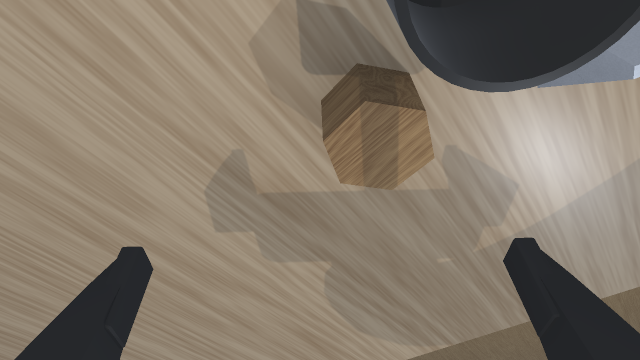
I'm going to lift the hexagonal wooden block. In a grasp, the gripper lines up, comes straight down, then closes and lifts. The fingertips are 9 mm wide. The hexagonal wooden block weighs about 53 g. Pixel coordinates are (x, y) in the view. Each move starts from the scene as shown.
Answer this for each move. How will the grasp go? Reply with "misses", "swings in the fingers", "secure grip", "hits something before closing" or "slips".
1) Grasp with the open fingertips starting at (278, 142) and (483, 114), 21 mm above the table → secure grip
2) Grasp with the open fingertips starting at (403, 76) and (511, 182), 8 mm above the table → hits something before closing
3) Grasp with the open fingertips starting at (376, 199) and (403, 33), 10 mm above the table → hits something before closing
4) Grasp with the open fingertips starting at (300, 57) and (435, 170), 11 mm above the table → secure grip
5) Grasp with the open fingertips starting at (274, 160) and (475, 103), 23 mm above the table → secure grip
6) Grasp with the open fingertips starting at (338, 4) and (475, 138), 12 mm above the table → slips
